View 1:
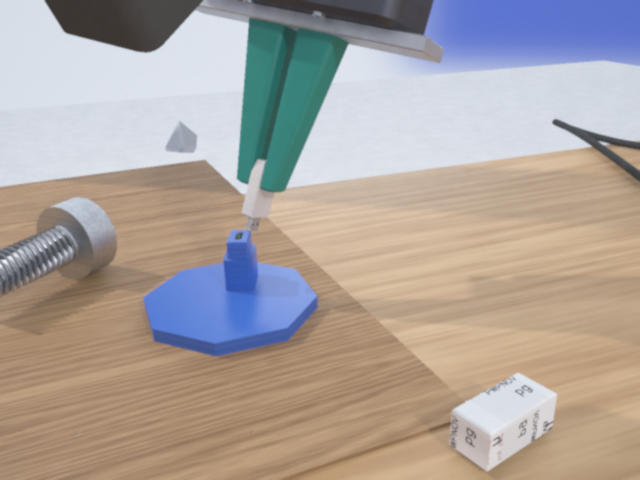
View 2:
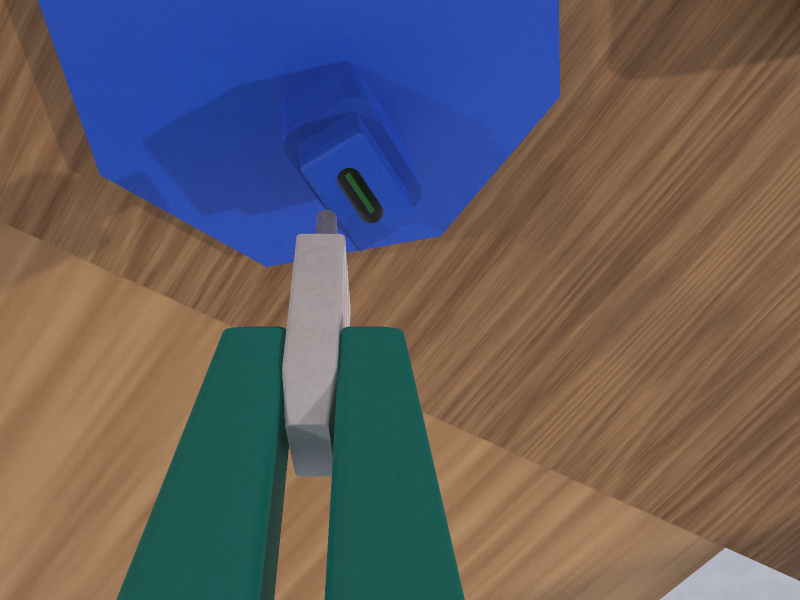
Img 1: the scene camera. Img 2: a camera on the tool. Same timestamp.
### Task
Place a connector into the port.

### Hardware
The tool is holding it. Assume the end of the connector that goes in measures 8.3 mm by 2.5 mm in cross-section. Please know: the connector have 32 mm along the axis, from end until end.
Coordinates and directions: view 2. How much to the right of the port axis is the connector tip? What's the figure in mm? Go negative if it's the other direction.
-5.0
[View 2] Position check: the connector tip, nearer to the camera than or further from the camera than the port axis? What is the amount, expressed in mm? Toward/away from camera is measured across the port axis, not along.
further, 3.0 mm
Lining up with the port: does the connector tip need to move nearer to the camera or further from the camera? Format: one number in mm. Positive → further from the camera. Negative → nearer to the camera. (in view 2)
-3.0
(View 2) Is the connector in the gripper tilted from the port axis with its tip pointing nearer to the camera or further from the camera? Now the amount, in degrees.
nearer, 16.9°
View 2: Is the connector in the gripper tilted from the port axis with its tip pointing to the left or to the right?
right
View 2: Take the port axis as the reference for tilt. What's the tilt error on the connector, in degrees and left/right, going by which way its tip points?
9.9° right
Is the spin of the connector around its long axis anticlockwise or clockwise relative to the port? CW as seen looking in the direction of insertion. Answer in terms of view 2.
clockwise
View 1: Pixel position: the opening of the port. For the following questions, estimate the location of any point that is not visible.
(238, 236)
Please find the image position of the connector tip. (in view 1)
(251, 230)
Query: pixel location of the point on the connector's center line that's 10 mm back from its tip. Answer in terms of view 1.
(256, 209)
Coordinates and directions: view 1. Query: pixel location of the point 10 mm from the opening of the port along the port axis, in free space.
(237, 215)
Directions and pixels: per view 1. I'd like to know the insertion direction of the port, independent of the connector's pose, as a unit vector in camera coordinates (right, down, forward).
[0.02, 0.92, 0.39]
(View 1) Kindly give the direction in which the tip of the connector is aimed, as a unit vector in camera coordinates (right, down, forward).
[-0.25, 0.95, 0.19]
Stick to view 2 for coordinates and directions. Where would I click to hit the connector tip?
(328, 230)
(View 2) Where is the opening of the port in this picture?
(360, 196)
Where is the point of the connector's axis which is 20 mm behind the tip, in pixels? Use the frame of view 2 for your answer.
(318, 356)
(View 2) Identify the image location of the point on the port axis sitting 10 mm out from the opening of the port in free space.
(368, 232)
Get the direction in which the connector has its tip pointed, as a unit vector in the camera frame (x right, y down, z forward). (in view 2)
[0.00, -0.77, 0.63]
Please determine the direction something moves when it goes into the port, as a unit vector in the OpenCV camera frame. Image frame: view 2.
[-0.14, -0.54, 0.83]
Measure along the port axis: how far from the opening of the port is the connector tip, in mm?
2.3 mm
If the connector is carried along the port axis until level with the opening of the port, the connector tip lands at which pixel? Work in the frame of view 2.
(327, 222)
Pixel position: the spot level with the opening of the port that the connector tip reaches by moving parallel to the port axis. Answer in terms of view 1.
(251, 235)
